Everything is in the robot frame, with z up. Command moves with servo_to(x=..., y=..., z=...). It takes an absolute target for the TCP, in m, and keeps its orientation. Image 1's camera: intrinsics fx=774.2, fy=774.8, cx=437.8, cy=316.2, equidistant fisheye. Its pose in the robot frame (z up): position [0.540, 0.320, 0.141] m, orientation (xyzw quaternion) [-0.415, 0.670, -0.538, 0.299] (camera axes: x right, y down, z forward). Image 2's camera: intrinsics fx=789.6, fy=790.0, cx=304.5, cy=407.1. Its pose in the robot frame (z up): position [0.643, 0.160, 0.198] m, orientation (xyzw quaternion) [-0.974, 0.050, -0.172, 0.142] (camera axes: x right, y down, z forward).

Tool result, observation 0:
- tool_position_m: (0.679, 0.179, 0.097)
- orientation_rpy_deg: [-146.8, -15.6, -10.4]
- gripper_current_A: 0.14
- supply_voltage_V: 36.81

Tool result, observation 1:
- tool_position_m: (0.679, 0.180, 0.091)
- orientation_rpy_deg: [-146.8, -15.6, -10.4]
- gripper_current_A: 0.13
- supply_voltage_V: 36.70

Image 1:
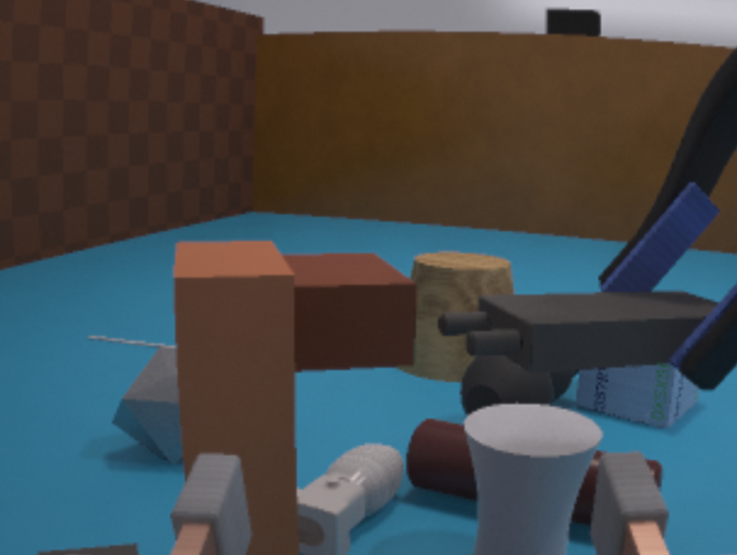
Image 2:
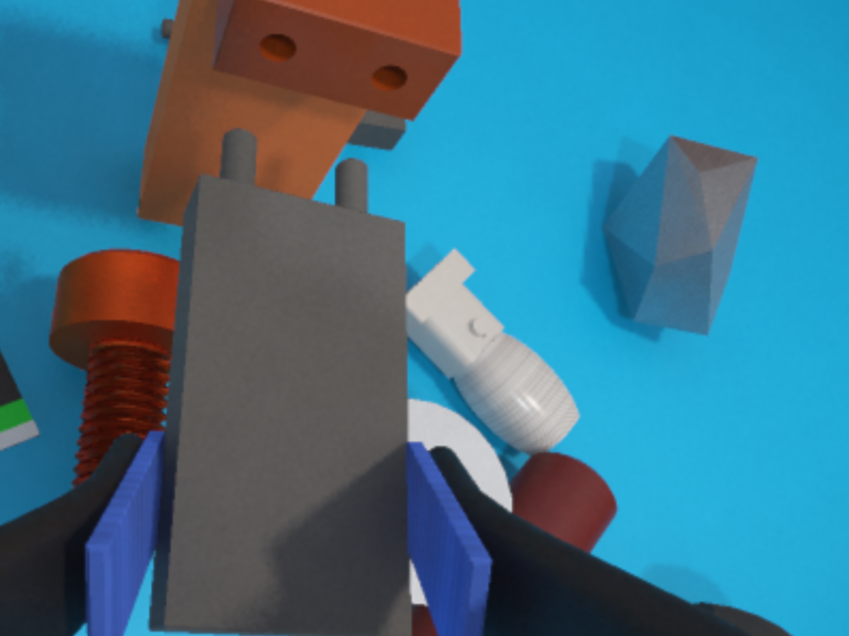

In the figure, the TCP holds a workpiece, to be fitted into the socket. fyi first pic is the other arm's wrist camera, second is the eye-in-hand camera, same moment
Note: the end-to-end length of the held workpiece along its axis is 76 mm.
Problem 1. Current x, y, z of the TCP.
(0.679, 0.180, 0.091)

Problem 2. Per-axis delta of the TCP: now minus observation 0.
(0.000, 0.001, -0.006)

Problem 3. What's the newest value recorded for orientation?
[-146.8, -15.6, -10.4]

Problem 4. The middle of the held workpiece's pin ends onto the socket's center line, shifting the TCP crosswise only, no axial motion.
servo_to(x=0.683, y=0.179, z=0.097)
